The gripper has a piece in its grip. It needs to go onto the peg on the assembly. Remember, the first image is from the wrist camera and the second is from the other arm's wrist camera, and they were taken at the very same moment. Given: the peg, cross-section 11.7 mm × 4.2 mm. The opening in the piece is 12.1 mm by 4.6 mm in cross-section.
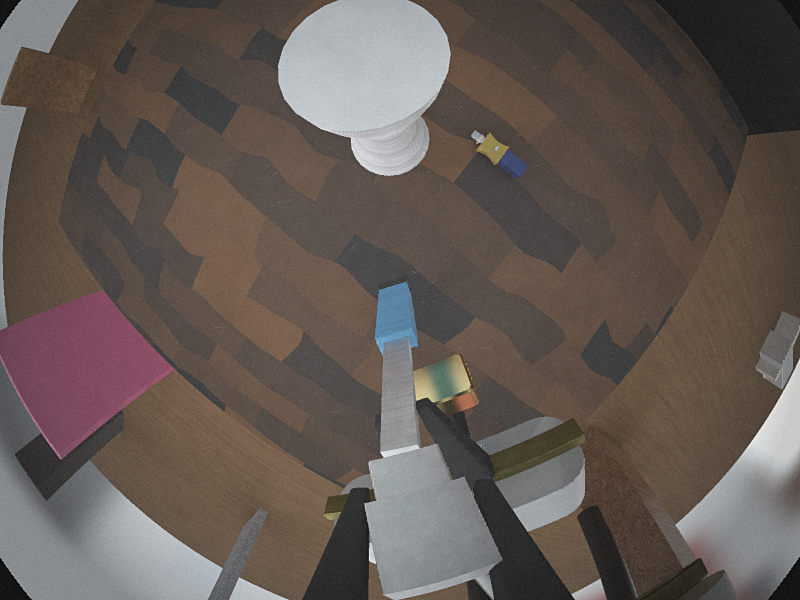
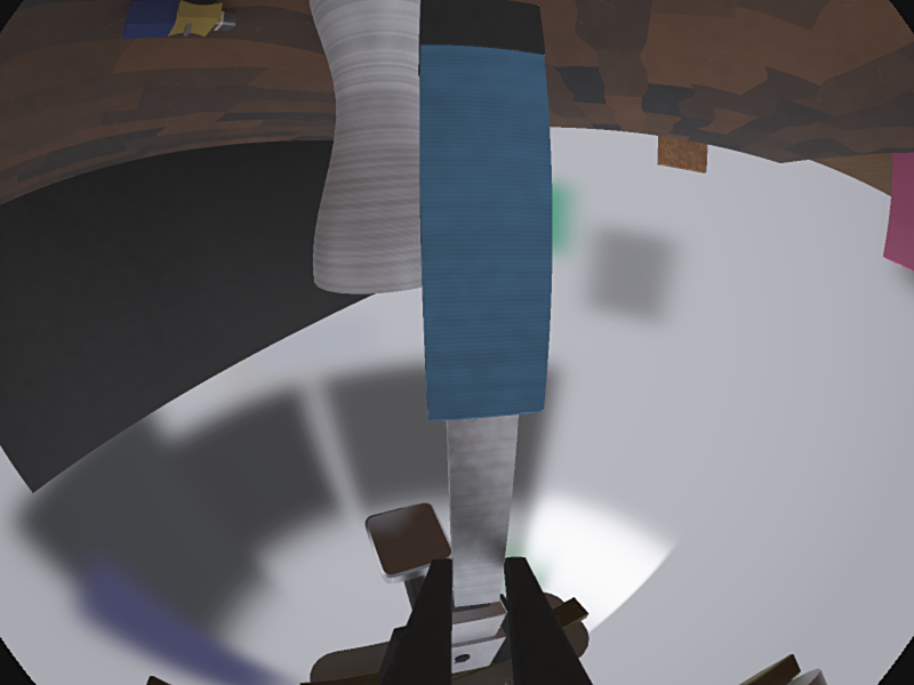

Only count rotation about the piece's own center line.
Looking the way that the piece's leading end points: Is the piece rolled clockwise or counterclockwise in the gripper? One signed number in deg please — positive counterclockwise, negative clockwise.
+7
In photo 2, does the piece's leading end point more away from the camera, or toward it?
toward
